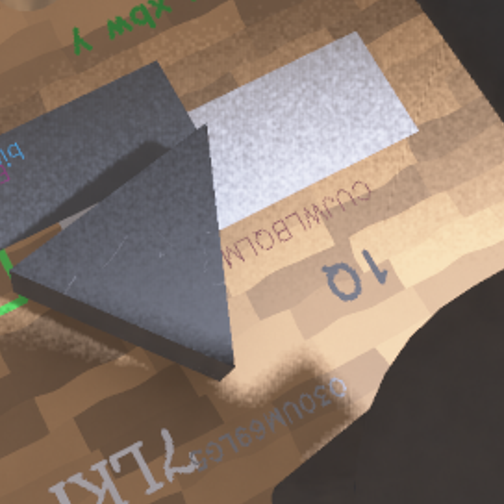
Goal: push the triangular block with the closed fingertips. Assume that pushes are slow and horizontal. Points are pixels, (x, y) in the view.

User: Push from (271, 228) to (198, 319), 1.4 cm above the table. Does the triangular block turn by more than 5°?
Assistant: Yes.

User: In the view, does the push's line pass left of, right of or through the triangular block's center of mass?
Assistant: Right of it

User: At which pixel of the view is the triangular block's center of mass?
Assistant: (146, 263)

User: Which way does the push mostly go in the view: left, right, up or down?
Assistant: down
